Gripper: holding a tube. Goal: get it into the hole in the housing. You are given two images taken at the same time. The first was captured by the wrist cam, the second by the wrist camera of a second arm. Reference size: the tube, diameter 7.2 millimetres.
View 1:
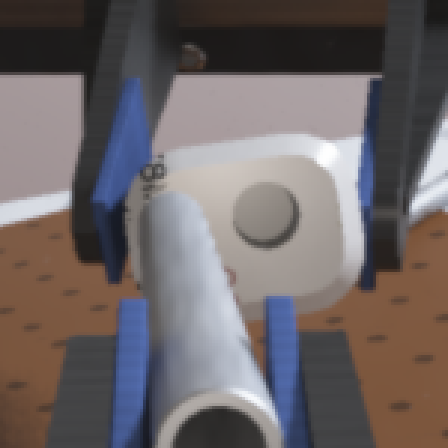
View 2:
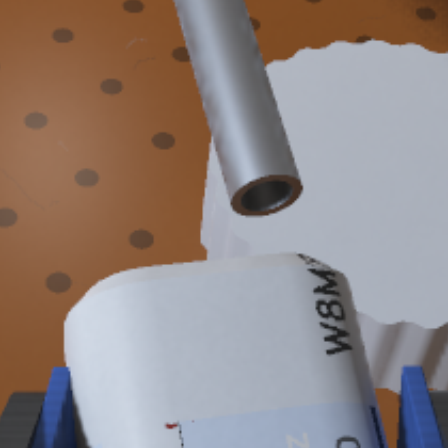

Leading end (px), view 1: (172, 225)
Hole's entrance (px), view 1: (266, 215)
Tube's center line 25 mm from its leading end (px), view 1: (179, 262)
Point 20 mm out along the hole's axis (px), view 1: (271, 223)
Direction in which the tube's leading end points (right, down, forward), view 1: [-0.02, -0.11, 0.99]
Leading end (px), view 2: (266, 196)
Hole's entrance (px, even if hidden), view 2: (176, 292)
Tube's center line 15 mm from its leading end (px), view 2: (231, 75)
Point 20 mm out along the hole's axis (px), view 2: (144, 108)
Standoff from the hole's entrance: 8.7 mm
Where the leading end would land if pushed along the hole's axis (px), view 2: (284, 277)
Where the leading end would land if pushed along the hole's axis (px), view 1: (174, 221)

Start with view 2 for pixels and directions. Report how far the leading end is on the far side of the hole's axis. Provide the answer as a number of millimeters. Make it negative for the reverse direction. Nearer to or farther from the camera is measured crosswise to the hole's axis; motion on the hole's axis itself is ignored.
1.5

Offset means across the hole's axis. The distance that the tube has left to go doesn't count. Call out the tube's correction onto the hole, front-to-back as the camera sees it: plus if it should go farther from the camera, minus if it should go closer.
-1.5 mm

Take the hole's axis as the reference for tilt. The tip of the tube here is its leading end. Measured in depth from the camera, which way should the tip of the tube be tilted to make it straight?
Away from the camera

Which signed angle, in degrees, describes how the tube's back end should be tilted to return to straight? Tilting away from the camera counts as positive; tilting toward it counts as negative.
-5°

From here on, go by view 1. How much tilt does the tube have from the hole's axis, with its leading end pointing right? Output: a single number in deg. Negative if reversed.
-3

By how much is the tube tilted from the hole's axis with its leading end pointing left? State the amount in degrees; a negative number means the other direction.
3
